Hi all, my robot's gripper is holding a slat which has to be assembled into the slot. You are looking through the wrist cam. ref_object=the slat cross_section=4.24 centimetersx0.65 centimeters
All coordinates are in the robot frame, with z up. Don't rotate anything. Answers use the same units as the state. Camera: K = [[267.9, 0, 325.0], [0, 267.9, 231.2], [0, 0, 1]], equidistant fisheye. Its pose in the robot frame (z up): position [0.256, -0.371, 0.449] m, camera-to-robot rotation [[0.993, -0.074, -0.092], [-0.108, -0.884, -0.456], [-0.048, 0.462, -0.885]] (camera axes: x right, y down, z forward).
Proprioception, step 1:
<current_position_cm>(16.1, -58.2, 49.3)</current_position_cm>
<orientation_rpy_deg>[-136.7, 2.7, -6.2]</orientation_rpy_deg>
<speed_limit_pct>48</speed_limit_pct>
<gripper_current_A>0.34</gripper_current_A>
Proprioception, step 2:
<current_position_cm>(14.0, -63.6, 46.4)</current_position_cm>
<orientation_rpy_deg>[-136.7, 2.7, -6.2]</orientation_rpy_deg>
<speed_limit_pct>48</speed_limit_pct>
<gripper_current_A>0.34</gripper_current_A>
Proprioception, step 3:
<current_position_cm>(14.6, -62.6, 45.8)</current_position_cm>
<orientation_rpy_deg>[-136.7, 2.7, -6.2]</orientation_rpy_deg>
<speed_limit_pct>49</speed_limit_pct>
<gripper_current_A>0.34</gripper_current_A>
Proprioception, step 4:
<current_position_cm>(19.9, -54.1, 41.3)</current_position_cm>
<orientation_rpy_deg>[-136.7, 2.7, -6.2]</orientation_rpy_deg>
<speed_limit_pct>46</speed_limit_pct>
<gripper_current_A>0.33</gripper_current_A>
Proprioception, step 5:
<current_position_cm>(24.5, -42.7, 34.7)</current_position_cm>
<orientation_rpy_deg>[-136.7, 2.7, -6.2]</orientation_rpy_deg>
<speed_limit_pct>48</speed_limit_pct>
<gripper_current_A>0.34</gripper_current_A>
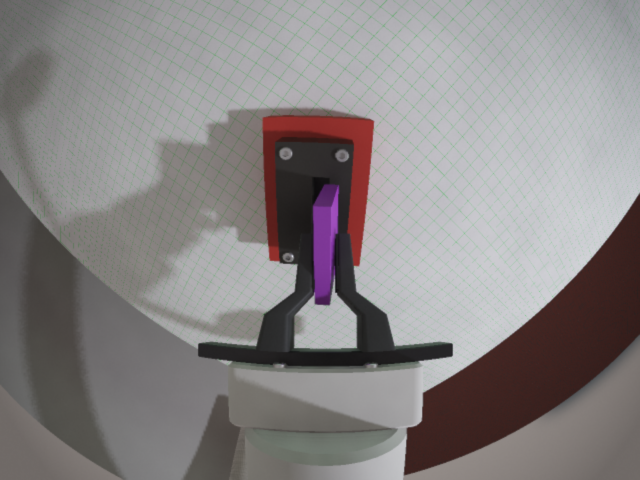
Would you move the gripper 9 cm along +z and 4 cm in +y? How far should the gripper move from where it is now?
(0.0, 4.0, 9.0)

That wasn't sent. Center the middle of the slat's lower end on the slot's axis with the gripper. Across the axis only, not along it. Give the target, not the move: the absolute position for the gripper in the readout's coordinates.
(23.9, -42.6, 34.7)

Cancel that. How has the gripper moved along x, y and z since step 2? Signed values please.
(10.5, 20.9, -11.7)
